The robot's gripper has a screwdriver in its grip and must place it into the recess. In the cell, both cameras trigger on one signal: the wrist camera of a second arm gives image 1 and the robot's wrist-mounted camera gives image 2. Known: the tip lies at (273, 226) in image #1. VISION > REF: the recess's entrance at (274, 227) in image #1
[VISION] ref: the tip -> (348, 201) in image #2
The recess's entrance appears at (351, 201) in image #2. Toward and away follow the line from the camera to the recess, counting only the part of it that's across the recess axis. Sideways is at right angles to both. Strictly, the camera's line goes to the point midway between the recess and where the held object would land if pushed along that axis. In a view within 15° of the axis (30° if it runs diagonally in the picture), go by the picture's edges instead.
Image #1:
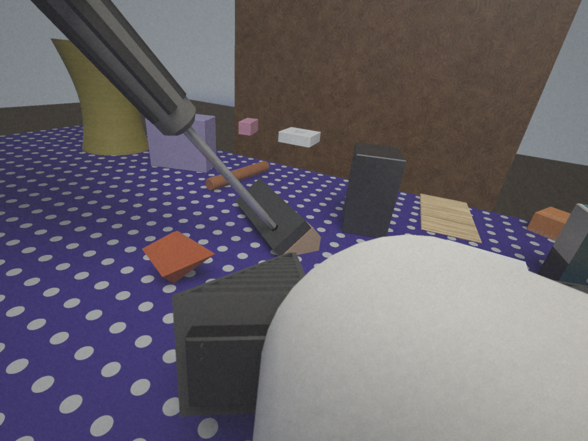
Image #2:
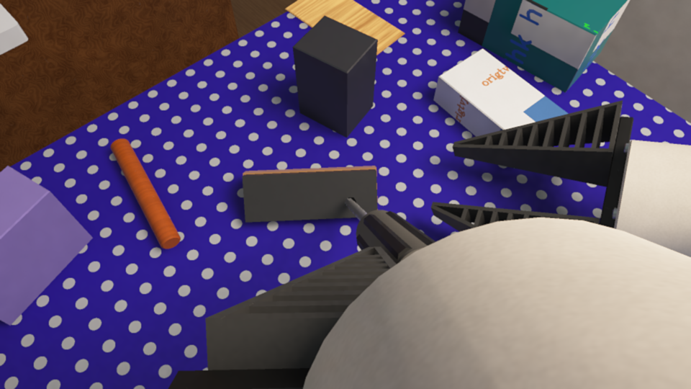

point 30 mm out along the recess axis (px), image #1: (244, 196)
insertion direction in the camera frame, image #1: [0.51, 0.59, 0.63]
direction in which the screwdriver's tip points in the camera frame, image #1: [0.44, 0.56, 0.70]
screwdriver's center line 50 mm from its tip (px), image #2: (364, 218)
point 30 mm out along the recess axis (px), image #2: (354, 212)
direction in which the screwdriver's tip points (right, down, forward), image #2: [-0.13, -0.13, 0.98]
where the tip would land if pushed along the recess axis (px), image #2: (348, 201)
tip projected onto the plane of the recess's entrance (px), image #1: (273, 226)

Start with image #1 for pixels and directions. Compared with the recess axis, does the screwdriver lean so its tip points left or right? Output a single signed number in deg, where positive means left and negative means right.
1

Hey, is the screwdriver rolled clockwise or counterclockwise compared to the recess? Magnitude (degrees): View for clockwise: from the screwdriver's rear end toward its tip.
Unclear from this view: somewhere between 16 degrees clockwise and 12 degrees counterclockwise. A closer look or another angle would help.

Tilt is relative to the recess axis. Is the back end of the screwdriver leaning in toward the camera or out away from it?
toward

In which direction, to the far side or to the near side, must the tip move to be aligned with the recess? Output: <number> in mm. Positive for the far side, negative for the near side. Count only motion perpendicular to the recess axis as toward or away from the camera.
-1

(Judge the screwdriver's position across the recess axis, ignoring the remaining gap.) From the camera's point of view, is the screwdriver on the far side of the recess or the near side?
The far side

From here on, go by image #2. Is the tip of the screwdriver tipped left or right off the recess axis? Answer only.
left

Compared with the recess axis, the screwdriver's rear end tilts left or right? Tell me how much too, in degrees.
right, 6 degrees

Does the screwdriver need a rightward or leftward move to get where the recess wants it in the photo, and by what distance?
Rightward, 1 mm

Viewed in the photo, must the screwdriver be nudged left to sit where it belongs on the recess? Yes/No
No
